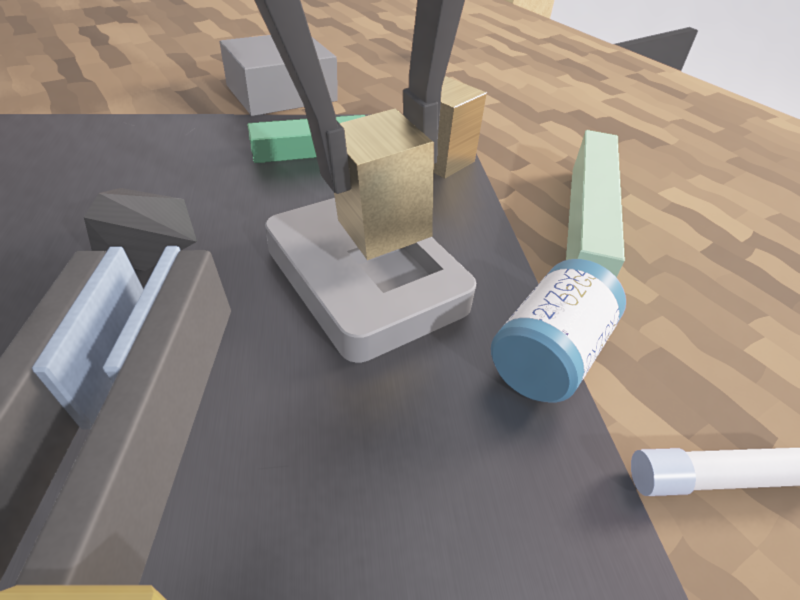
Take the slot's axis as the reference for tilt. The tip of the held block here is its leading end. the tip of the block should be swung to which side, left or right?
left
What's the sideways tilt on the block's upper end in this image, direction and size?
Left, 5°
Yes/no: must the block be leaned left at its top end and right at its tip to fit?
no
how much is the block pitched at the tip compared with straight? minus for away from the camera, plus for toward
-2°
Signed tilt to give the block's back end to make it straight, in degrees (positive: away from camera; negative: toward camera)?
+2°
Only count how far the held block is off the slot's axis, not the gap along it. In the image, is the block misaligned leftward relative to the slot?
Yes
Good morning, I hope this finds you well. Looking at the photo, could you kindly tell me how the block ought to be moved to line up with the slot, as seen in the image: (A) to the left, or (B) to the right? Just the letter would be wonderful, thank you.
B
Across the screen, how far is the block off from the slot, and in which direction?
5 mm to the left
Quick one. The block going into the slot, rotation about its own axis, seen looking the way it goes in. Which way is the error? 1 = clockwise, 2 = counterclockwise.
1
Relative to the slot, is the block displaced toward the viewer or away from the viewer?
Away from the viewer
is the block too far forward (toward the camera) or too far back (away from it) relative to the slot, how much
too far back, 4 mm
